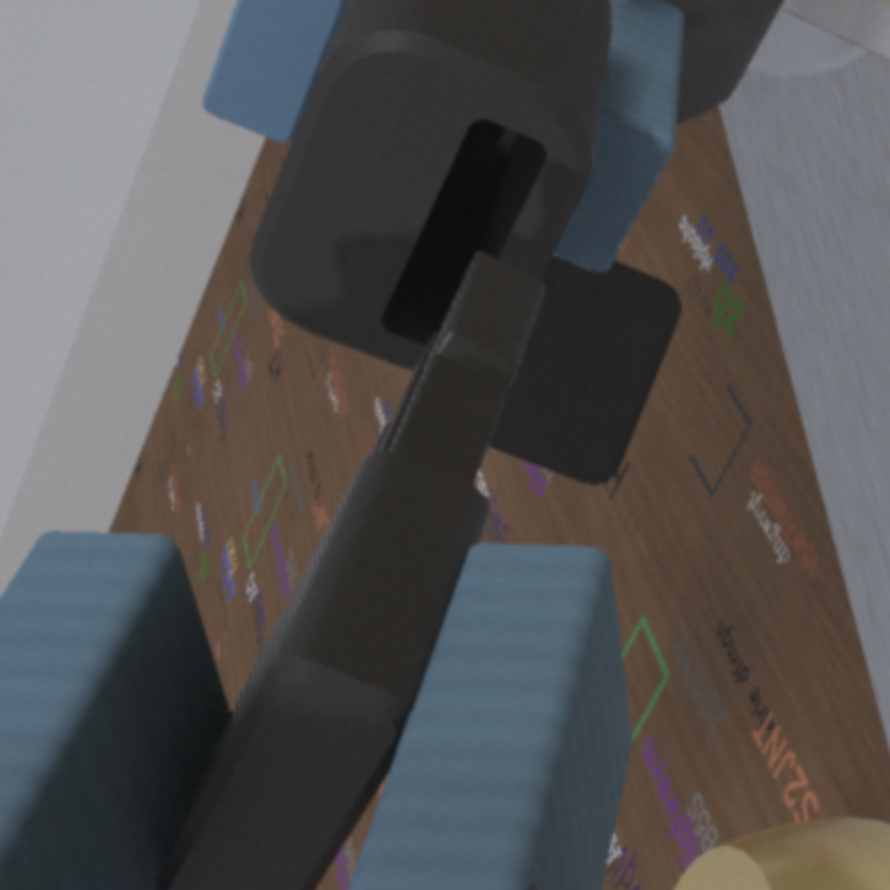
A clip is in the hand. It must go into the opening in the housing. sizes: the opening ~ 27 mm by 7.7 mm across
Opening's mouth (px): (461, 240)
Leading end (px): (459, 365)
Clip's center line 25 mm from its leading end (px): (381, 555)
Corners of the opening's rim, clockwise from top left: (474, 113), (552, 147), (450, 355), (376, 327)
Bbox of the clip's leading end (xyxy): [376, 249, 548, 470]
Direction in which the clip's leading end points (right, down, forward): [0.05, -0.60, 0.79]
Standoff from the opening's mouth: 24.8 mm
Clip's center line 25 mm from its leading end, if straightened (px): (416, 564)
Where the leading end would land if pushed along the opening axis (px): (492, 211)

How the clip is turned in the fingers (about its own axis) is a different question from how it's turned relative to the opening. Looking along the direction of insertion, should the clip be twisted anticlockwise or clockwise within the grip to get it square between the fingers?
anticlockwise

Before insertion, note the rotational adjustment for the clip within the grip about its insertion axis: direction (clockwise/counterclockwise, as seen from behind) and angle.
Counterclockwise, 31°

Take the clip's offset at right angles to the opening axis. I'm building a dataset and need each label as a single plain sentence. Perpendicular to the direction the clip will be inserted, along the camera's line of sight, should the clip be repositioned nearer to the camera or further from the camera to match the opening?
It should be repositioned further from the camera.

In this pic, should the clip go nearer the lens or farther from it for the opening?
Farther

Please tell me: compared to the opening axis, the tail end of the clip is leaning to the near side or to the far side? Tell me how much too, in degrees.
0°

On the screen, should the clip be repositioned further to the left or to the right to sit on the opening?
It should be repositioned further to the left.

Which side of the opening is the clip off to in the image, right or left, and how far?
Right, 2.2 mm

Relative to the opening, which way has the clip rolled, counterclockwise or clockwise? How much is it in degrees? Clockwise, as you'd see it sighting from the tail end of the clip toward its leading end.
2° clockwise

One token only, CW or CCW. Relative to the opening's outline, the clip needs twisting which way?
CCW
